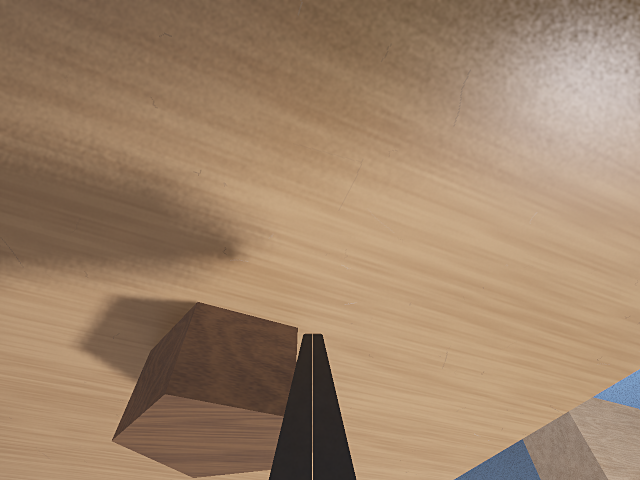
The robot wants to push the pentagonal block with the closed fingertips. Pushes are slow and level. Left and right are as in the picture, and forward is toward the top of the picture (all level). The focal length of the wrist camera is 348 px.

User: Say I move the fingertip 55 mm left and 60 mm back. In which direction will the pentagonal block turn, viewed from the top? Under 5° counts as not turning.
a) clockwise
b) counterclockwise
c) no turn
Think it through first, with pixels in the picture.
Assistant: The push goes from (312, 340) to (185, 429).
In the picture, it goes mostly left.
The center of mass is at (223, 394). Projected to the push's height, it's at (214, 432).
The push's line passes above the center of mass.
Pushing left, above the center of mass, turns it counterclockwise.
Answer: b

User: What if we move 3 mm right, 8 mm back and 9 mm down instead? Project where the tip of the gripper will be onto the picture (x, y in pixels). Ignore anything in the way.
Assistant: (320, 332)

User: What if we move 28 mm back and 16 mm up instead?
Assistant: (313, 430)

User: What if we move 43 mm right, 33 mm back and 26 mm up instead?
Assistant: (446, 470)

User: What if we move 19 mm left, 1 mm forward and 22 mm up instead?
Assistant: (243, 407)
